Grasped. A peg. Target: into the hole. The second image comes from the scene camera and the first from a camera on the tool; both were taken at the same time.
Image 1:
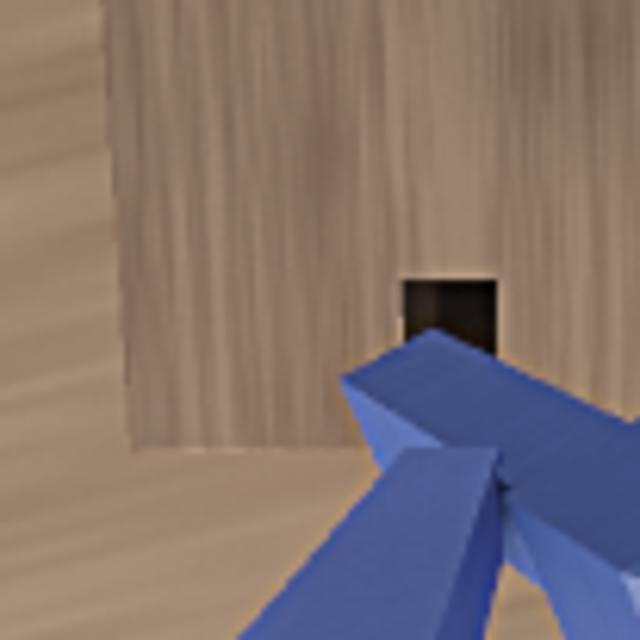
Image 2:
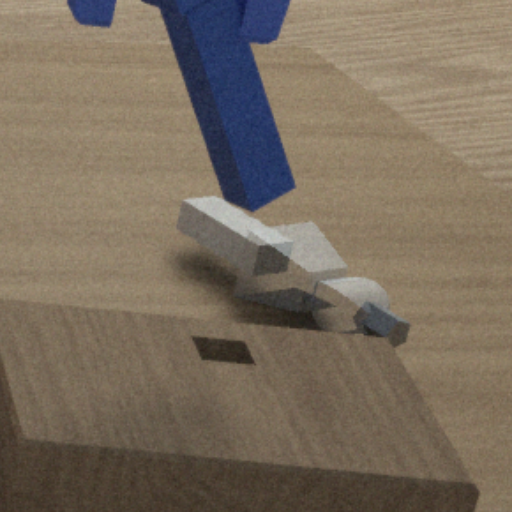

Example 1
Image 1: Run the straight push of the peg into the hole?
No. Swing the peg's rear end 29° to the left, pivoting on its leading end. Roll it 21° clockwise, as seen from its rear end. Then push it straight in.
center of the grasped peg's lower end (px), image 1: x=406, y=398
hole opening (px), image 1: x=450, y=324
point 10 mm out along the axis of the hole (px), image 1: x=435, y=348
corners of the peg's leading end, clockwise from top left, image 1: x=337, y=377, x=433, y=328, x=471, y=418, x=379, y=469
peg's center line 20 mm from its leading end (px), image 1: x=510, y=461
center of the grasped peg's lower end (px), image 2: x=260, y=193
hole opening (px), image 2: x=223, y=350
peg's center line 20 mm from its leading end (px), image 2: x=223, y=83
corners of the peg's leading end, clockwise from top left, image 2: x=224, y=200, x=267, y=175, x=296, y=187, x=252, y=212
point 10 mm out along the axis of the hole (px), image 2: x=236, y=294
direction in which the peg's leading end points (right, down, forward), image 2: [0.39, 0.81, 0.43]
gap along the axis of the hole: 27.6 mm
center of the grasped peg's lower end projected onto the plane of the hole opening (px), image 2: x=222, y=350
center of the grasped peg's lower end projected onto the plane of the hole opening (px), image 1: x=451, y=325

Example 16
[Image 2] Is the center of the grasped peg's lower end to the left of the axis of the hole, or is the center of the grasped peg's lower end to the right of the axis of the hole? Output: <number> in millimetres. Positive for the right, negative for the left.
-0.1
